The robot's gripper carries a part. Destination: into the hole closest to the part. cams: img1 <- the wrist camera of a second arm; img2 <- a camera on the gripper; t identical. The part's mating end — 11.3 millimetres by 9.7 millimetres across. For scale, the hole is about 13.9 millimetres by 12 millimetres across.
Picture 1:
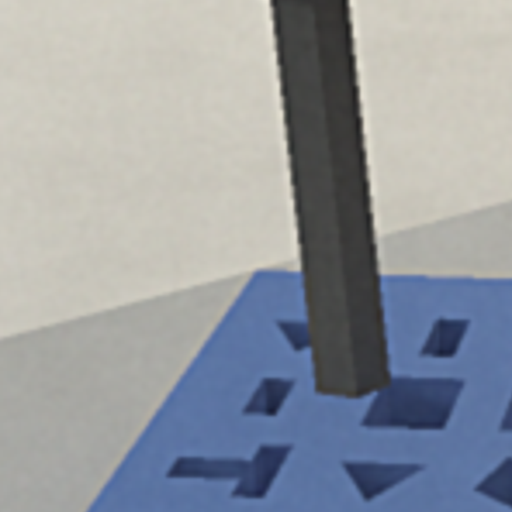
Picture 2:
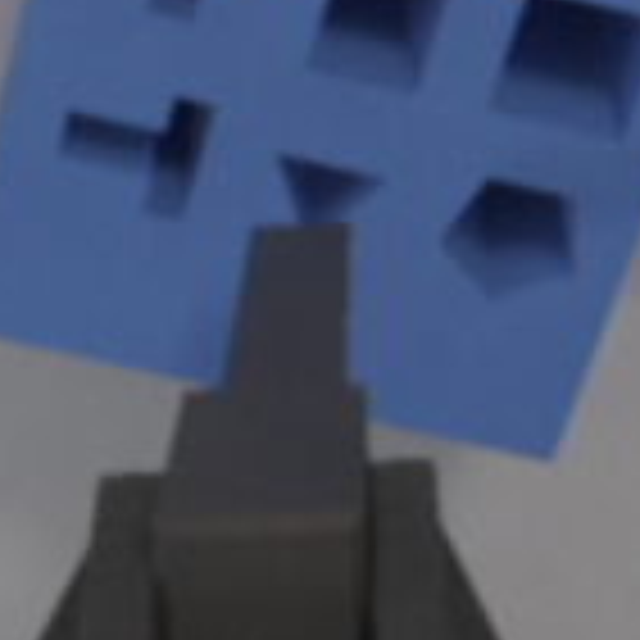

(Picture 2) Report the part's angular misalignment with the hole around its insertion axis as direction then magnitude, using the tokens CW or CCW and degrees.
CCW 18
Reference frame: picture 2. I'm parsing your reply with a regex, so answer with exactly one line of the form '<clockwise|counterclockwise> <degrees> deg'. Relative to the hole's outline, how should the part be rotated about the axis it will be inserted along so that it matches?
clockwise 18 deg
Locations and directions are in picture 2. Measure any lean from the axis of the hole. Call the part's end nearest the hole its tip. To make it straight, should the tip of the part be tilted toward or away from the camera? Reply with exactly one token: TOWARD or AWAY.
TOWARD
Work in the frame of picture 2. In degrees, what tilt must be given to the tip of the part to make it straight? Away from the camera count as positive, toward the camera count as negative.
-18°
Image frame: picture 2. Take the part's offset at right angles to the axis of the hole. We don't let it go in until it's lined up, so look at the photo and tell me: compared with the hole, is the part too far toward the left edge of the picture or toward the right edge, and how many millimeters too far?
Toward the left edge, 2.4 mm
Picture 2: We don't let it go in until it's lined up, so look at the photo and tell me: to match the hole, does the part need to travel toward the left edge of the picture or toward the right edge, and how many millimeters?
Toward the right edge, 2.4 mm
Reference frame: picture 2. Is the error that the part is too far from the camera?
No
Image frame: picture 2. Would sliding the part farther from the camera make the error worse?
No
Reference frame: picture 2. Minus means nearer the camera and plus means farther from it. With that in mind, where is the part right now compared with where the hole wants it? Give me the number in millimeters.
-1.4 mm
